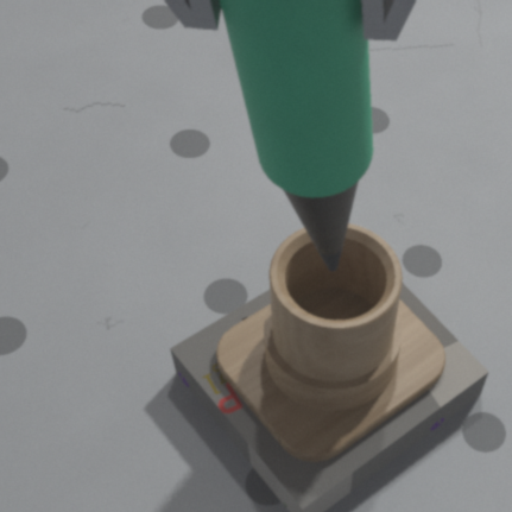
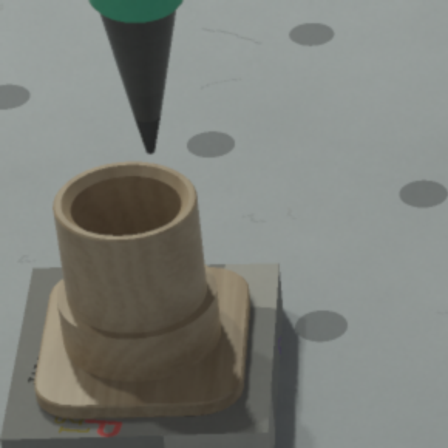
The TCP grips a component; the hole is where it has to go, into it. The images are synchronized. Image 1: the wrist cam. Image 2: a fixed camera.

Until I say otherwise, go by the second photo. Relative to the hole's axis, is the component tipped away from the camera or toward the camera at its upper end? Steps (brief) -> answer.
If it were straight, the component would be seen about 57° from end-on
It's seen about 48° from end-on
Its upper end leans 57 - 48 = 9° toward the camera, so its lower end points away from the camera
Answer: Toward

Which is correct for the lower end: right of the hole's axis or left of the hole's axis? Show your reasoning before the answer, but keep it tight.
Lower end at (150, 151), hole at (125, 199)
Gap along the axis ≈ 16.4 mm
Pushed straight in, it lands at (158, 219)
Its miss has a component of 30.9 px right
Scale that way ≈ 5.04 px/mm
Offset = 30.9 / 5.04 = 6.1 mm
Answer: Right

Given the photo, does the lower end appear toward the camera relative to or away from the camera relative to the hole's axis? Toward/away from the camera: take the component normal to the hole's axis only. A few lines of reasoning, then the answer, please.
The second photo: lower end at (150, 151), hole at (125, 199)
The first photo: lower end at (332, 267), hole at (336, 273)
Let g be the gap along the axis, d the offset away from the second photo's camera, and s the offset to the right in the second photo
s ≈ 6.1 mm
In the second photo it looks 9.0 mm out along the axis: 0.83 g + 0.56 d = 9.0
In the first photo it looks -0.8 mm across the axis (right is positive): 0.66 d + 0.75 s = -0.8
Solving: g = 16.3 mm, d = -8.1 mm
Answer: Toward

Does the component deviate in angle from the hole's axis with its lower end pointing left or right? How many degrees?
1° left

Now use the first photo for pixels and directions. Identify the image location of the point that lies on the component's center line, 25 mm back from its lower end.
(323, 199)

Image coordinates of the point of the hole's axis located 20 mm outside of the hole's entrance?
(339, 215)

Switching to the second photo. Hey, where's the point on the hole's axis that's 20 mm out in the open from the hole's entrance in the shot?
(114, 116)

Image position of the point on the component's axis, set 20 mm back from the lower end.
(143, 73)

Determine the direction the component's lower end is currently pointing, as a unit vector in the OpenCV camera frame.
[-0.11, 0.66, 0.75]

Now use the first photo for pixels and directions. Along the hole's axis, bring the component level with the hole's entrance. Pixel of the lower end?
(330, 312)
